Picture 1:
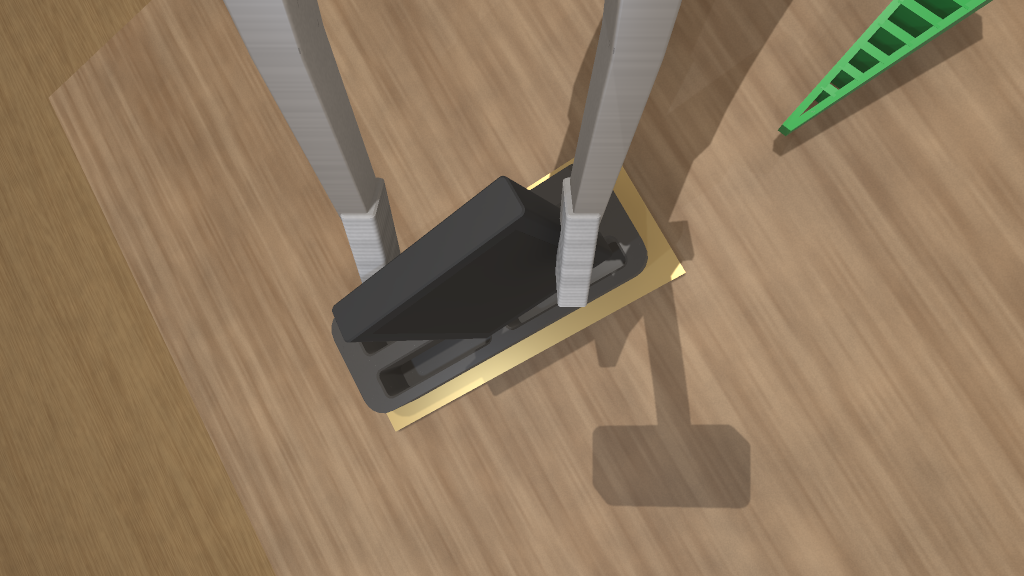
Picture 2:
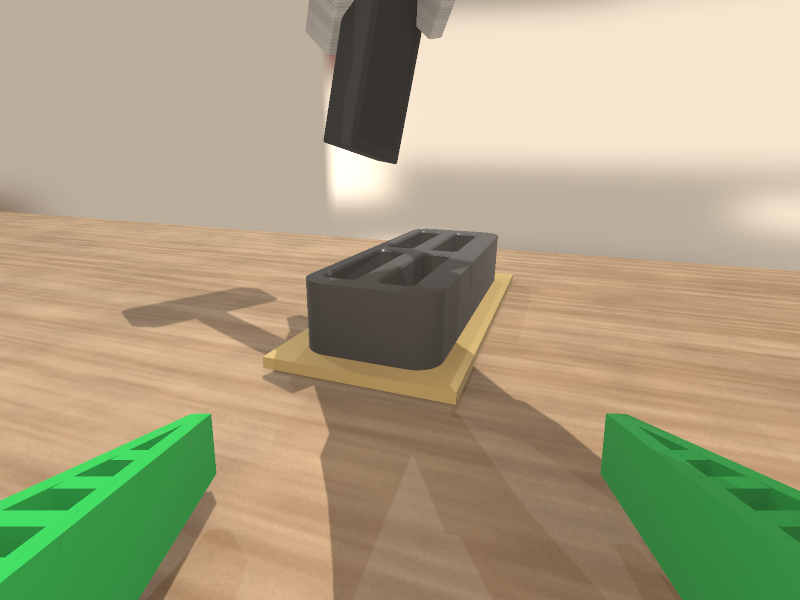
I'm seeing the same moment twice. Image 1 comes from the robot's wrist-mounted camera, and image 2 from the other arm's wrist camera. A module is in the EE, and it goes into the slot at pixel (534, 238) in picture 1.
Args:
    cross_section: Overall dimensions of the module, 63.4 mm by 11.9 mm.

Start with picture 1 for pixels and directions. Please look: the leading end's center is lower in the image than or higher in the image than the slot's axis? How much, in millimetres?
Lower, 23 mm

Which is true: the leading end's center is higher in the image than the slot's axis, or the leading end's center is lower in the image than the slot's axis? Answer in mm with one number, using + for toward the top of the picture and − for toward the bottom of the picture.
-23

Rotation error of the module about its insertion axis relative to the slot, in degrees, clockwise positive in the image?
-2

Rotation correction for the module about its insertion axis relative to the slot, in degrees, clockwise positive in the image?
+2

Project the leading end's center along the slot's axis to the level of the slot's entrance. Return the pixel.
x=561, y=286

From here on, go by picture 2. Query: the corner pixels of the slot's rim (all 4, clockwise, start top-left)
x=376, y=282, x=423, y=252, x=450, y=255, x=411, y=285

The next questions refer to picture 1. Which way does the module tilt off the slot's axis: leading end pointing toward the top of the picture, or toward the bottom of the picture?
Down

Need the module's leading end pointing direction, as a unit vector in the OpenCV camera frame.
[0.42, 0.06, 0.90]

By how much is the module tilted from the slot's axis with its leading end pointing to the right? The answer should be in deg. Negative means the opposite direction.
10

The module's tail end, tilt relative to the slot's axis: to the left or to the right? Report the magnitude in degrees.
Left, 10°

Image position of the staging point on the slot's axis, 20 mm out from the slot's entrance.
x=524, y=235

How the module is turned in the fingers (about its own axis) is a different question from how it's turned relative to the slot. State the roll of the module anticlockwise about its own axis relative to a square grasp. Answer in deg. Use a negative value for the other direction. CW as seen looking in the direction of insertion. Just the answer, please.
30

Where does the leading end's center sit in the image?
x=539, y=286

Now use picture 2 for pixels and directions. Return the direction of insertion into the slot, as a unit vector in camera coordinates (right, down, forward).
[-0.02, 0.95, 0.30]

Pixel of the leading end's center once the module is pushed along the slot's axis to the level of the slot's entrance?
x=365, y=262

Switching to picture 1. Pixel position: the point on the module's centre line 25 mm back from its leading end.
x=512, y=281

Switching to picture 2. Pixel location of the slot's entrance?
x=418, y=266

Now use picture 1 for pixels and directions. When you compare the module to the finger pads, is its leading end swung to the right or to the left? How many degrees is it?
Right, 25°

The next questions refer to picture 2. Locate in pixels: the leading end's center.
x=365, y=154

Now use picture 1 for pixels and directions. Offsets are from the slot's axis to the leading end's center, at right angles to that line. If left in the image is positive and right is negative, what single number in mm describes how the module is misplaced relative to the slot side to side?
-14 mm

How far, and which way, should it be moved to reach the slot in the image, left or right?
14 mm left

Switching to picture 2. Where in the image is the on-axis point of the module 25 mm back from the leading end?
x=374, y=96

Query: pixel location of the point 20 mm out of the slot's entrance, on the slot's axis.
x=419, y=224

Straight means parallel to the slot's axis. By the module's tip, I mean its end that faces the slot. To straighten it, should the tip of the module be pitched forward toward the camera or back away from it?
The tip should be pitched back away from the camera.
